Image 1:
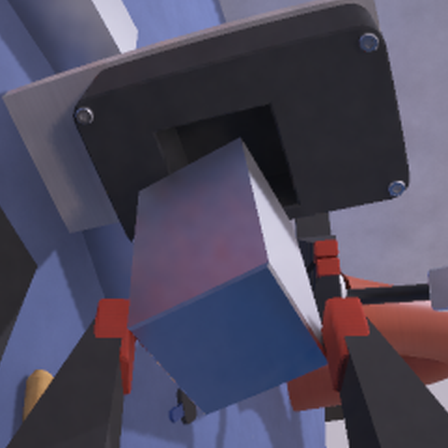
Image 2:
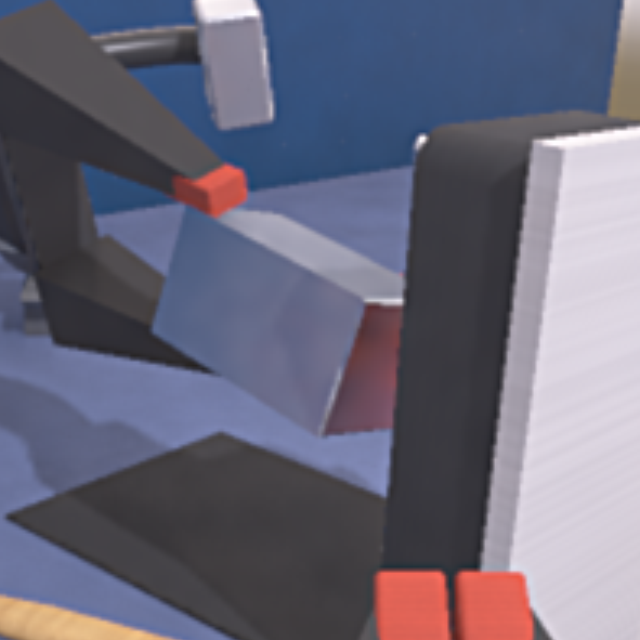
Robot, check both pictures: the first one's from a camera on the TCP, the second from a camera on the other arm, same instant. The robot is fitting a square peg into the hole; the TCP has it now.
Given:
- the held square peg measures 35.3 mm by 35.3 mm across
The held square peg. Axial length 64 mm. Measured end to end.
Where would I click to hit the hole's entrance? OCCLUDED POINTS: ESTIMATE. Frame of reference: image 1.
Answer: (228, 169)

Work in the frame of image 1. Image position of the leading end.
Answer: (217, 207)

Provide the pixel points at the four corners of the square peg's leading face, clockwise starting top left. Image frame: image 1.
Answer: (142, 191), (239, 139), (288, 222), (197, 267)

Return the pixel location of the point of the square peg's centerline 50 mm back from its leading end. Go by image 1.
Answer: (229, 310)

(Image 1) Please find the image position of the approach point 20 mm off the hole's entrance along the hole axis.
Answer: (224, 200)

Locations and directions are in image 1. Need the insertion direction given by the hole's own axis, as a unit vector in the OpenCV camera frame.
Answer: [0.12, -0.58, 0.81]

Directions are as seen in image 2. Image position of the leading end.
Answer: (387, 368)

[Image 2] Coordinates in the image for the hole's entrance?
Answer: (464, 390)

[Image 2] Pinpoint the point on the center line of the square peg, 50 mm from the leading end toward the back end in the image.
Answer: (249, 290)

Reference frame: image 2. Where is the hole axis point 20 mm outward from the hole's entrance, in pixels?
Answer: (398, 366)

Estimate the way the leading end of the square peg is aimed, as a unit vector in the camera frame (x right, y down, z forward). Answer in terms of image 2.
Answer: [0.72, 0.45, -0.52]

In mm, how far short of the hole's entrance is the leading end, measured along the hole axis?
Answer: 23.9 mm

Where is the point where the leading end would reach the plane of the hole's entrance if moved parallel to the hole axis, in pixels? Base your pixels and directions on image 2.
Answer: (465, 397)

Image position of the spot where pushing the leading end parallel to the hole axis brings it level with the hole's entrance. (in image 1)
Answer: (222, 169)

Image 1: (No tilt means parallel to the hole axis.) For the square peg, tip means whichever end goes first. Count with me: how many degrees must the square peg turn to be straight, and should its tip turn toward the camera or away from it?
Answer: 4 degrees, toward the camera.

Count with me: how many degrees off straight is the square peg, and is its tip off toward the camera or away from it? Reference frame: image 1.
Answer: 4 degrees, away from the camera.

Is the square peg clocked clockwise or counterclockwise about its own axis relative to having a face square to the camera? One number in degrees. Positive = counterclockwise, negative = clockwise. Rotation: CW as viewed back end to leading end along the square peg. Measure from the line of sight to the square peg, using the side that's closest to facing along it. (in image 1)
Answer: 23

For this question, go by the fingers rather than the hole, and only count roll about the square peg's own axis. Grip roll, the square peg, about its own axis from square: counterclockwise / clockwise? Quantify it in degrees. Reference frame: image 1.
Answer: counterclockwise, 30 degrees

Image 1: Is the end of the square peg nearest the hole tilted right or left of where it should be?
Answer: left

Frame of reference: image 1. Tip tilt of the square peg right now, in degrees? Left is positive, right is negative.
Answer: +8°

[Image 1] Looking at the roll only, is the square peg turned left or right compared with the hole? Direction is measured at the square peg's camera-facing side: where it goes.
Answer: left

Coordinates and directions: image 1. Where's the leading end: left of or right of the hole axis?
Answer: left

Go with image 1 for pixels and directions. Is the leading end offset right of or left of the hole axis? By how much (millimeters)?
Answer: left, 2.0 mm

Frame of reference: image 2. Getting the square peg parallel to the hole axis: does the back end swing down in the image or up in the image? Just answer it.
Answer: down

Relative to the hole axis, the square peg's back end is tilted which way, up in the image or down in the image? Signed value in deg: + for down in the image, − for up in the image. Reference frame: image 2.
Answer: -8
